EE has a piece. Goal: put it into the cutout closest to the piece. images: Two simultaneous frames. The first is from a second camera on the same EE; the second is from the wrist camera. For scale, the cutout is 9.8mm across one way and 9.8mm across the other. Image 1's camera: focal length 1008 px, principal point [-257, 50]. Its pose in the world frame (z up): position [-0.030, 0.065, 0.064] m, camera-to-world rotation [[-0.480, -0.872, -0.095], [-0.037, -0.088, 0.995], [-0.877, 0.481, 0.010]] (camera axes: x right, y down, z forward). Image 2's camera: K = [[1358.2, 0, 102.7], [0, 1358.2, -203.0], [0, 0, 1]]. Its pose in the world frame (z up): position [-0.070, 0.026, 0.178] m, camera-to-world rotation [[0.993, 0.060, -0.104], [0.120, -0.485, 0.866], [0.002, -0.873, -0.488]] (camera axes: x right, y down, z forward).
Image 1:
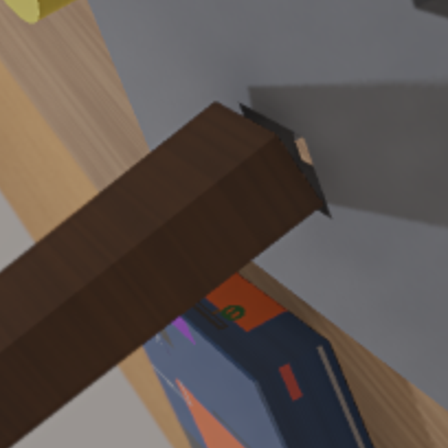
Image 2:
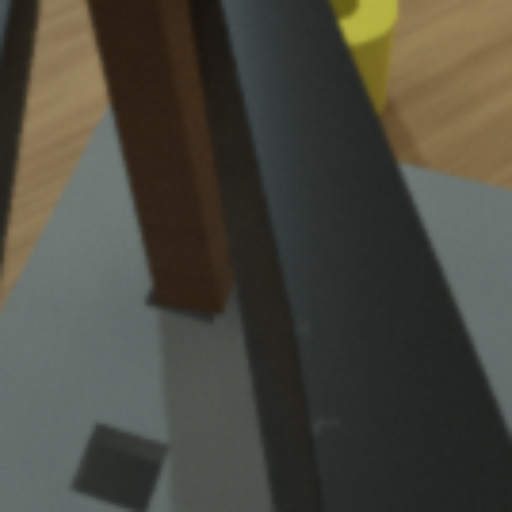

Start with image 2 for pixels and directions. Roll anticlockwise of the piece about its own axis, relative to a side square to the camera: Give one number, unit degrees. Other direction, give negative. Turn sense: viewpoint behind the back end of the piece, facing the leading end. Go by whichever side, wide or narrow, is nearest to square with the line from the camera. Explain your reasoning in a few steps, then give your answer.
Across its leading end, its midline runs from [167, 280] to [232, 289]
Square to the camera, that would run from [166, 291] to [233, 277]
So it's rolled about 26° clockwise
=> -26

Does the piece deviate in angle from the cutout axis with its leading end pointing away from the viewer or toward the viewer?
Toward

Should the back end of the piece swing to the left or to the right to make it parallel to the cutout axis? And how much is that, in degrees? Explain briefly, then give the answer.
Leading end at [199, 284]
30 mm back along its center line: [163, 116]
If it were straight, that would be at [208, 123]
The difference has a component of 44.9 px to the left
At about 7.7 px/mm, that's 44.9 / 7.7 = 5.8 mm
Its back end leans asin(5.8 / 30) = 11° that way, so its leading end points to the right
=> 11 deg right
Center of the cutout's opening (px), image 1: [283, 159]
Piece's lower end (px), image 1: [268, 150]
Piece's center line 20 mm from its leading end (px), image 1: [106, 277]
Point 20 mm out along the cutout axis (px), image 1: [104, 256]
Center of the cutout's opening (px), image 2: [188, 287]
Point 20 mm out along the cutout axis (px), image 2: [192, 183]
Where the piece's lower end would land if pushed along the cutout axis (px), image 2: [199, 290]
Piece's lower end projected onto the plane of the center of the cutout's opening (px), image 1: [278, 145]
